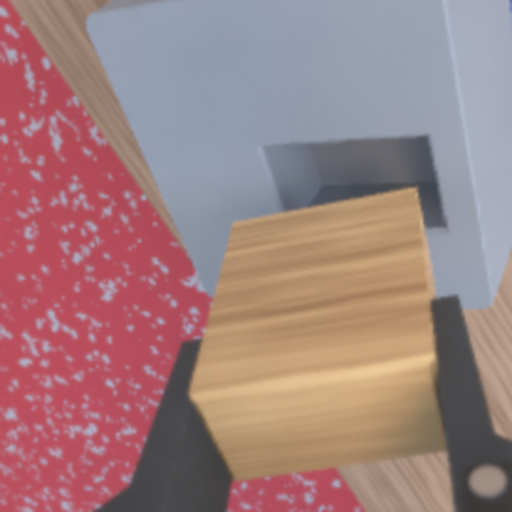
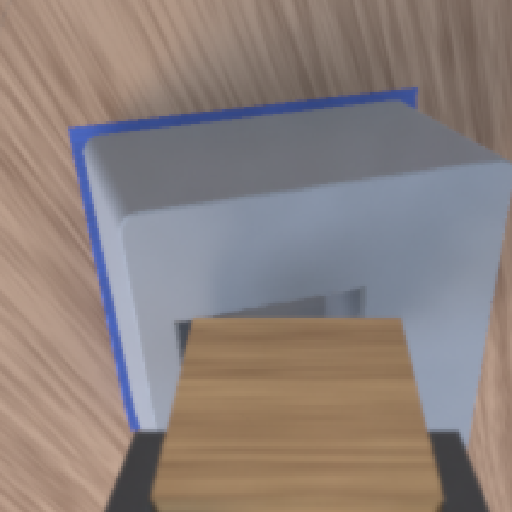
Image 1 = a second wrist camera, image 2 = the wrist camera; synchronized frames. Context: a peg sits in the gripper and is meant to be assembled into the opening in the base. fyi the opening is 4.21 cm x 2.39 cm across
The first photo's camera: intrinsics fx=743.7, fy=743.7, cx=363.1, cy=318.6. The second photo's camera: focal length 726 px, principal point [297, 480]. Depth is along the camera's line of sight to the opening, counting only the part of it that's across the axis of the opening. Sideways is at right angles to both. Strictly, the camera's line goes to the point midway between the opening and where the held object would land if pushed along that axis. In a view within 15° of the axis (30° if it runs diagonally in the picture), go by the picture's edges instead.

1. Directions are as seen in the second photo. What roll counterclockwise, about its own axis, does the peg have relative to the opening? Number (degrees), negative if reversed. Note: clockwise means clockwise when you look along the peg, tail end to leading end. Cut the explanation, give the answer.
-1.3
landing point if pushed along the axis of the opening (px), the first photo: [357, 210]
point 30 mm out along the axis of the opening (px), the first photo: [303, 263]
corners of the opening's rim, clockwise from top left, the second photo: [179, 324], [362, 290], [358, 380], [192, 416]
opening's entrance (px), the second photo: [275, 354]
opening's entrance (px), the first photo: [351, 189]
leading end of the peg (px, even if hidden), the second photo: [297, 365]
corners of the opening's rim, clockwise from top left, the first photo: [260, 148], [426, 138], [444, 230], [289, 232]
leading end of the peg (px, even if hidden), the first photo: [335, 245]
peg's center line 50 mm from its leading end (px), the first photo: [327, 401]
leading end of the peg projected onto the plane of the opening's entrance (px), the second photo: [274, 332]
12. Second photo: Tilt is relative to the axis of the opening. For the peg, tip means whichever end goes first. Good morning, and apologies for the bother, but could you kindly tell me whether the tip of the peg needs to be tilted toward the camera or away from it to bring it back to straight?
Toward
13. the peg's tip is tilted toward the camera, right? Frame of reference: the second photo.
no
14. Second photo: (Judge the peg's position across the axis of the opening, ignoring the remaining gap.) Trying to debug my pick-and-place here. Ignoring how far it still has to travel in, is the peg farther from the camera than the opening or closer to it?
Closer
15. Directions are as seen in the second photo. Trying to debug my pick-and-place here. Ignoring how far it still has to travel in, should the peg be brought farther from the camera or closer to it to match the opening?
Farther
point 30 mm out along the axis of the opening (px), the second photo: [323, 428]
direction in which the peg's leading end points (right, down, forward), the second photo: [0.00, -0.64, 0.77]
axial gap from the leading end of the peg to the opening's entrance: 15.0 mm
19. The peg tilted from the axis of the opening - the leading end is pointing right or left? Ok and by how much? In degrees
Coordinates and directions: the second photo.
right, 17.0°
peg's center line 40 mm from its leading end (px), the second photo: [297, 490]
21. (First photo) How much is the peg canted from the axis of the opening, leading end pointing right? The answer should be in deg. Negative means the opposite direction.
-15.3
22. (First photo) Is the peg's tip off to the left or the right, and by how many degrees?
The left, 15.3°
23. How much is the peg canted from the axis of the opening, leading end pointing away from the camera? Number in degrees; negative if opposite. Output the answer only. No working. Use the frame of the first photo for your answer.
12.5
